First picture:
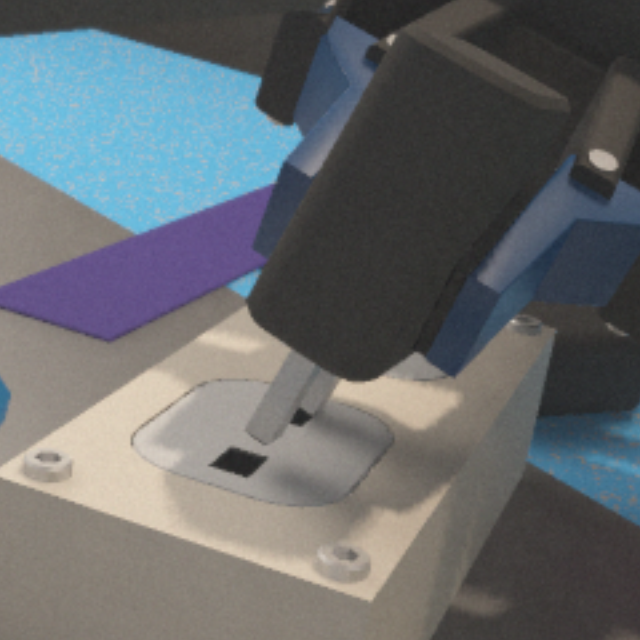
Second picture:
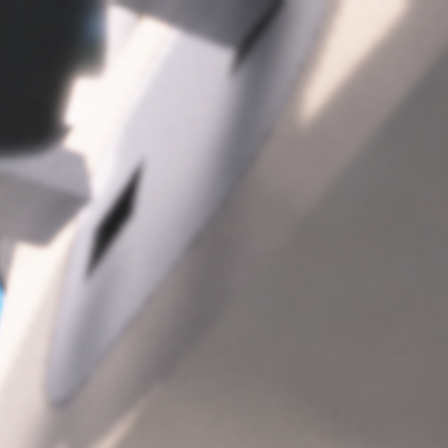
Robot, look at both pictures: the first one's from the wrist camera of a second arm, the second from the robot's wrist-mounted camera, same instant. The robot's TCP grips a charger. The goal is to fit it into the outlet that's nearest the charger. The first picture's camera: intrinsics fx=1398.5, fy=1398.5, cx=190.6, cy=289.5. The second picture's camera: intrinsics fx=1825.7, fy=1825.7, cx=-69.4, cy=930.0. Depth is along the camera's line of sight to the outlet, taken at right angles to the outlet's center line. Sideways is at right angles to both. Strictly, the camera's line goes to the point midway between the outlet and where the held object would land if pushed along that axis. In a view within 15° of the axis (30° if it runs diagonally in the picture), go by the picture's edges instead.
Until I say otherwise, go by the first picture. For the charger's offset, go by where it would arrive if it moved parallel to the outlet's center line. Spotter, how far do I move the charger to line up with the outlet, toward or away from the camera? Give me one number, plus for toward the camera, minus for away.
+1.0 mm
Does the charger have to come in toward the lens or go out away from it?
in
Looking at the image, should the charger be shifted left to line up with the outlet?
Yes
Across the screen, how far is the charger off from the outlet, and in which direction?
2.2 mm to the right
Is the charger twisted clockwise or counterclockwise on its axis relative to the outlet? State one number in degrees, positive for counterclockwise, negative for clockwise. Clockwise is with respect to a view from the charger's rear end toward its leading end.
0
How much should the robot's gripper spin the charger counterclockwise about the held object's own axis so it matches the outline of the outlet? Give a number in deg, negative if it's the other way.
0
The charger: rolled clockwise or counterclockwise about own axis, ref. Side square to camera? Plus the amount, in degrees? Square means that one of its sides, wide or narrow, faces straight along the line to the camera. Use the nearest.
clockwise, 9°
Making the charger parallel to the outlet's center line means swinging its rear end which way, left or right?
left
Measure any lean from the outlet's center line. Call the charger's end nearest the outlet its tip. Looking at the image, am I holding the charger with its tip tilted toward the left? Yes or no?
Yes
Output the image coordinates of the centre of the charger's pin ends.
(284, 420)
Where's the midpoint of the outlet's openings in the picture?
(267, 436)
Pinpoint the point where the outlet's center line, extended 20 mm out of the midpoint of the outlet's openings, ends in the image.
(287, 310)
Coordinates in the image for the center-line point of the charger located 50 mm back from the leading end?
(459, 128)
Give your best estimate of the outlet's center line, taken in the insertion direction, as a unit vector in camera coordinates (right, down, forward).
[-0.13, 0.94, 0.31]
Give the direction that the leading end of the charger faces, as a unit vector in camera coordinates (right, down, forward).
[-0.47, 0.84, 0.28]
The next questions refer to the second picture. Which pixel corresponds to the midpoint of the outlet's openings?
(184, 120)
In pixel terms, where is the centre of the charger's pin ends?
(160, 106)
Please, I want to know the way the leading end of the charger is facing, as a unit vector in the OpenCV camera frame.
[0.86, 0.06, 0.51]
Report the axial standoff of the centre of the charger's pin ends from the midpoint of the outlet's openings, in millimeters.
2.5 mm
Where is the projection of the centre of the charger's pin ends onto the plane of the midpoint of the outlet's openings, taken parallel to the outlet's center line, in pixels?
(192, 122)
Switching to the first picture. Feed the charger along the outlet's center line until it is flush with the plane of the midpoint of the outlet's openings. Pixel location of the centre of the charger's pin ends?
(282, 436)
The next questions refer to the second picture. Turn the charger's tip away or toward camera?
toward
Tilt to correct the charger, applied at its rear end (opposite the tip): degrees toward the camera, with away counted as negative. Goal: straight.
-20°
